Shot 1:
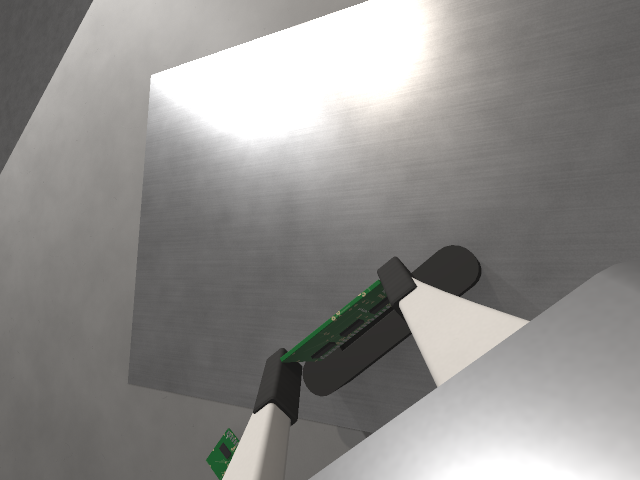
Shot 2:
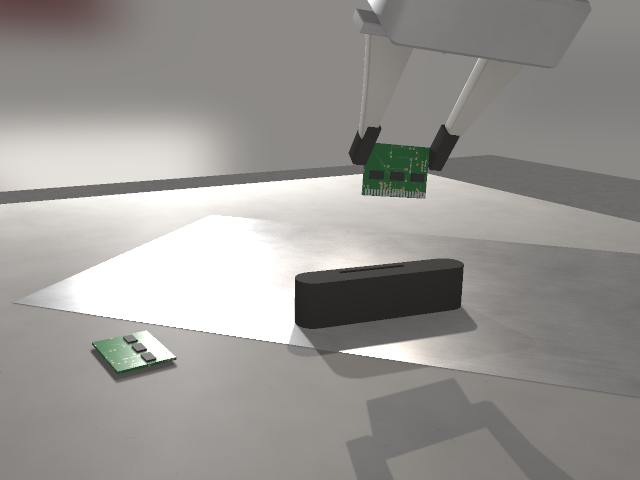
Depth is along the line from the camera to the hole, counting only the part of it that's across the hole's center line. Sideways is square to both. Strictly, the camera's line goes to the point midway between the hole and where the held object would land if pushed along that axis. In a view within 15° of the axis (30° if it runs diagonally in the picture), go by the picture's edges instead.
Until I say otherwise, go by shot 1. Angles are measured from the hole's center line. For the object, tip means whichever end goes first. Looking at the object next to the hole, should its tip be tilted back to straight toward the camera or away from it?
Its tip should be tilted back toward the camera.
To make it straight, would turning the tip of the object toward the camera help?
Yes
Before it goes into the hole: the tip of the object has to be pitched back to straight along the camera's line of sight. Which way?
Toward the lens
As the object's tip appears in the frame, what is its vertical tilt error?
Tip tilted down
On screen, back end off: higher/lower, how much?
Higher, 8°
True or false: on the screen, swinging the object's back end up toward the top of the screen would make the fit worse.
True
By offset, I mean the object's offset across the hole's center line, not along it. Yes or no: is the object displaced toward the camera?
Yes
